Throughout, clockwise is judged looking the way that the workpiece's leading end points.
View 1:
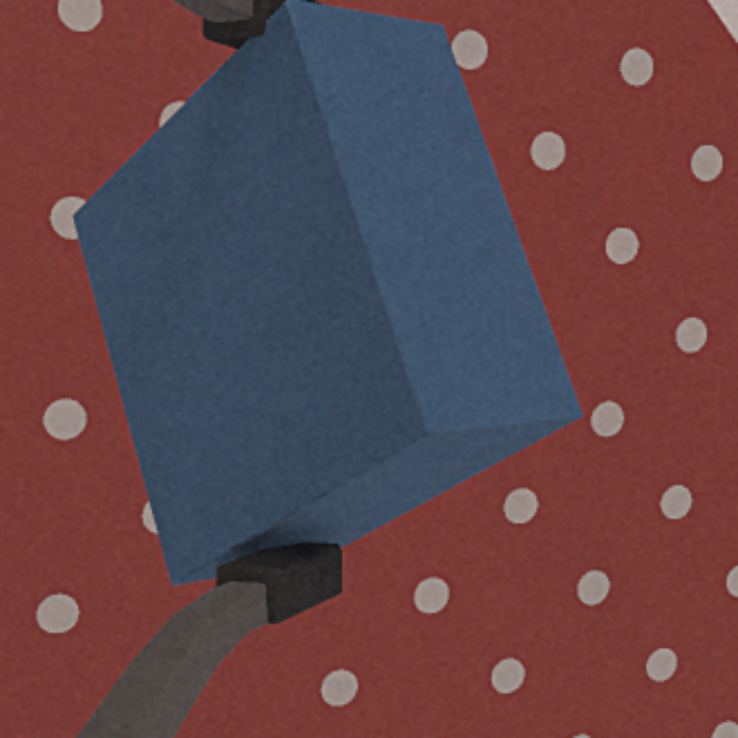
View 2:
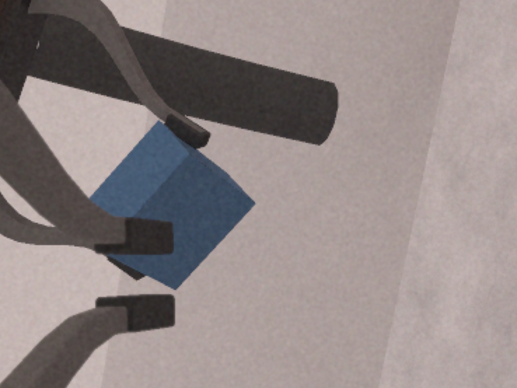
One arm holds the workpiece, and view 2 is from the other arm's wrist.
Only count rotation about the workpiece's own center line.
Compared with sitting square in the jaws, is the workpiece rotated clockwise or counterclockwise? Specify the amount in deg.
24° counterclockwise
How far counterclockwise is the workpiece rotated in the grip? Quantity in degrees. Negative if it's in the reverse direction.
+24
